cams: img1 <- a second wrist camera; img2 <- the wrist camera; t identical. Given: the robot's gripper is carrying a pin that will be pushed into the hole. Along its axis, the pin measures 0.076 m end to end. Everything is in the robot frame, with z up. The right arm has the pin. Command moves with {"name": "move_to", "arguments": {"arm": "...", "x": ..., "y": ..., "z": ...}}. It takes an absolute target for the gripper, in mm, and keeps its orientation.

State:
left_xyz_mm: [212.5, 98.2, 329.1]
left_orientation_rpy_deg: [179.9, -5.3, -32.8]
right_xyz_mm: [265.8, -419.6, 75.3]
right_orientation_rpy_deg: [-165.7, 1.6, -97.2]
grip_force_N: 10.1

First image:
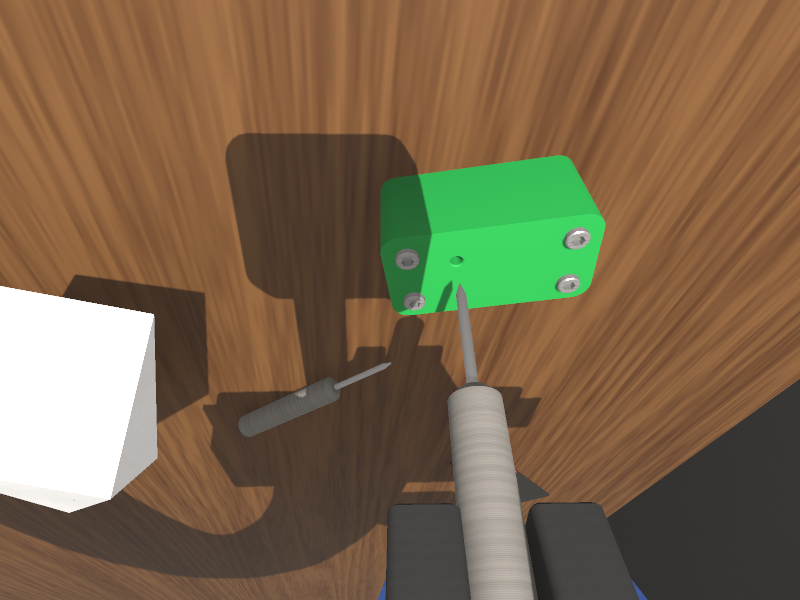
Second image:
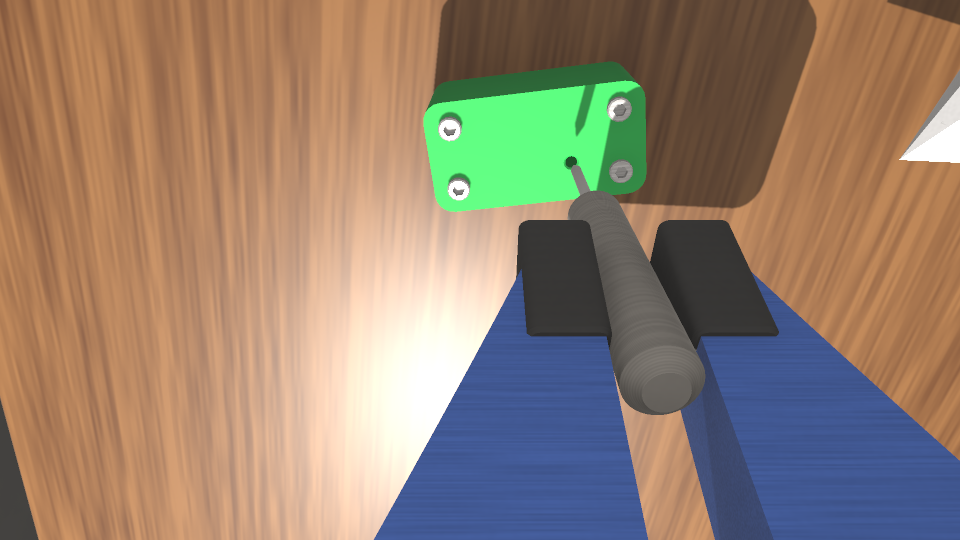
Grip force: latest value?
10.1 N
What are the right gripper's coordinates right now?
[265.8, -419.6, 75.3]
